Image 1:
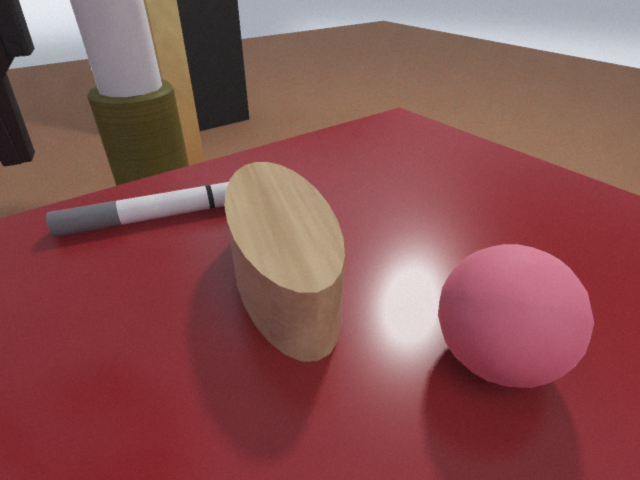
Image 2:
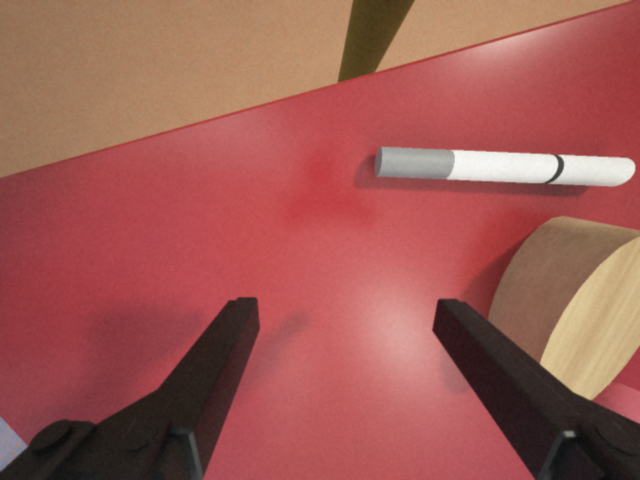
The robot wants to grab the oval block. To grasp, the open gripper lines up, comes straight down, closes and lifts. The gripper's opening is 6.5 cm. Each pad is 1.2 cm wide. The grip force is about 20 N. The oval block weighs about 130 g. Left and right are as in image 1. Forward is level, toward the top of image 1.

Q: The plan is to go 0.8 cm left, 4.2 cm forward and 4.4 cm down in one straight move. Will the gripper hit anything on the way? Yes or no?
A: No
